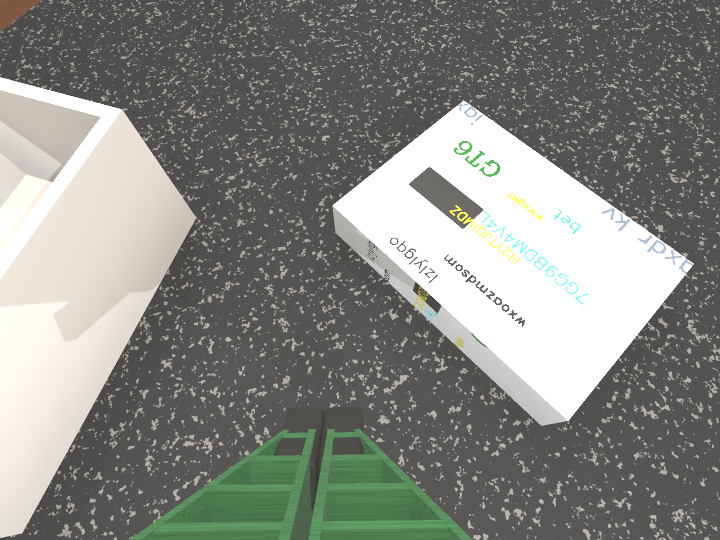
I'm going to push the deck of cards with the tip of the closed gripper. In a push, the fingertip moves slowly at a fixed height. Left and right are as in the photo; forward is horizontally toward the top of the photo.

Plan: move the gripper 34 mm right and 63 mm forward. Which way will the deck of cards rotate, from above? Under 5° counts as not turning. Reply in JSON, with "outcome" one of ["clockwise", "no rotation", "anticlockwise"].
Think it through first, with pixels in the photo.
The push goes from [325, 427] to [431, 230].
In the photo, it goes mostly up.
The center of mass is at [498, 246]. Projected to the push's height, it's at [503, 240].
The push's line passes left of the center of mass.
Pushing up, left of the center of mass, turns it clockwise.
Answer: {"outcome": "clockwise"}
